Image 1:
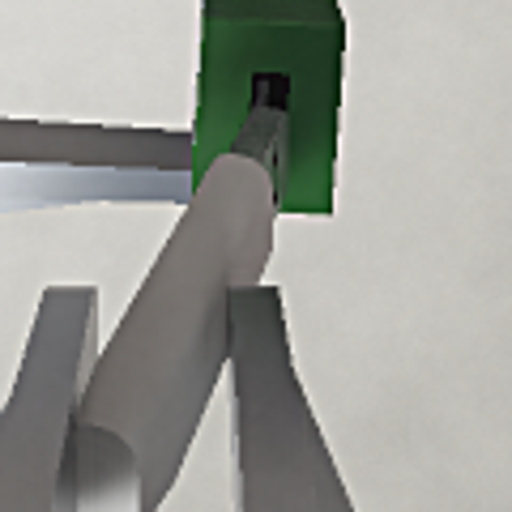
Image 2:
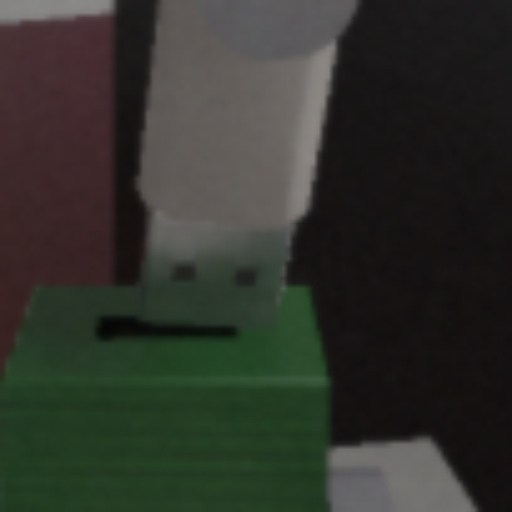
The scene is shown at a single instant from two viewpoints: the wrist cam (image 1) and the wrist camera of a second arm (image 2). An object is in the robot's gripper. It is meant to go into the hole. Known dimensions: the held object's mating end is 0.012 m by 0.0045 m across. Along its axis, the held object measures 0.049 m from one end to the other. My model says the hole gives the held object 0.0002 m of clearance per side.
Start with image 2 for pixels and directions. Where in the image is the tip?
(206, 308)
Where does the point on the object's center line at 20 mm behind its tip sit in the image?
(234, 115)
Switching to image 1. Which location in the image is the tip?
(270, 149)
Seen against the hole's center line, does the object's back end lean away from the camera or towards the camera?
away
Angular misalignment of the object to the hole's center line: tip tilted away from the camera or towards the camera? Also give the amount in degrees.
towards, 3 degrees
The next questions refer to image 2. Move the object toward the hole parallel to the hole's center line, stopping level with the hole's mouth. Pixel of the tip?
(206, 324)
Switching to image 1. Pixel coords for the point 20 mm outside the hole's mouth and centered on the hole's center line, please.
(280, 206)
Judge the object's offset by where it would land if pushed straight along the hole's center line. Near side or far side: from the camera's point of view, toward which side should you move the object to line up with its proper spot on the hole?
Near side
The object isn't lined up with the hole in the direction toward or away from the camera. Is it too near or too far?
Too far
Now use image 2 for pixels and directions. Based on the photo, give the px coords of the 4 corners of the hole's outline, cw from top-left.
(99, 315), (238, 314), (239, 339), (93, 340)
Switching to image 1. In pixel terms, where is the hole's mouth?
(268, 118)
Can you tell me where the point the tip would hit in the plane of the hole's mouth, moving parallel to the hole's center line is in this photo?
(270, 143)
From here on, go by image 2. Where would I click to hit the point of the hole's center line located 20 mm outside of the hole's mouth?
(167, 97)
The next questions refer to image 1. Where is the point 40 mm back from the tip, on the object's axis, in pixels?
(146, 399)
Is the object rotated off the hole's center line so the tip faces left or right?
right
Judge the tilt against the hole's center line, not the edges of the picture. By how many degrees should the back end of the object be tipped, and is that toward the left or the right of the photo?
21°, toward the right.
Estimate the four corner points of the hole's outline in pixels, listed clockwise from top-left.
(252, 71), (290, 74), (283, 165), (246, 163)
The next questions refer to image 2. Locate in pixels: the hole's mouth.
(167, 327)
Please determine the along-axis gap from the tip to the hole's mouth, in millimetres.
1.4 mm
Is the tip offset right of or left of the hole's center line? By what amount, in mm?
right, 3.4 mm
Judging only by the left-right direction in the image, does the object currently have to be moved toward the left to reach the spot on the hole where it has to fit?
Yes
